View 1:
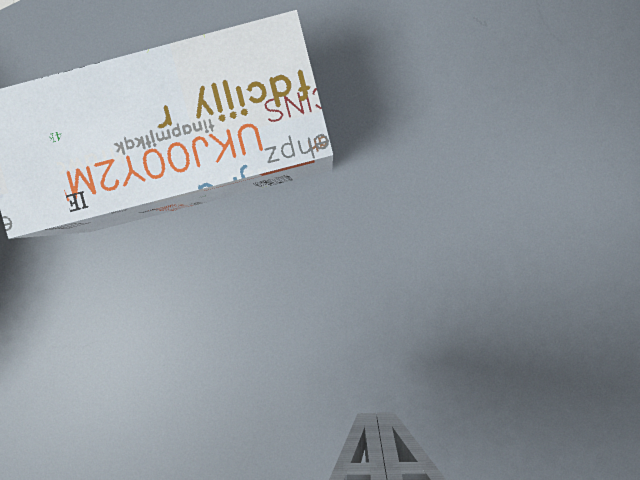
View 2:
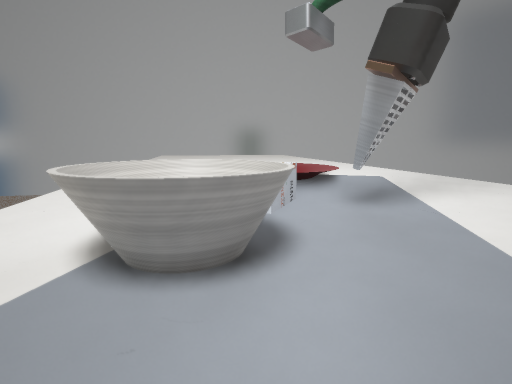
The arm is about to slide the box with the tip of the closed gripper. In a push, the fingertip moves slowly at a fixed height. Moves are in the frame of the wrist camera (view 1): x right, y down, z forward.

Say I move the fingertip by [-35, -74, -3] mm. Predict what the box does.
It slides, and turns counterclockwise by about 25° (seen from above).

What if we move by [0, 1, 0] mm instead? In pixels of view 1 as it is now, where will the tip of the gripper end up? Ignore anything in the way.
[376, 426]
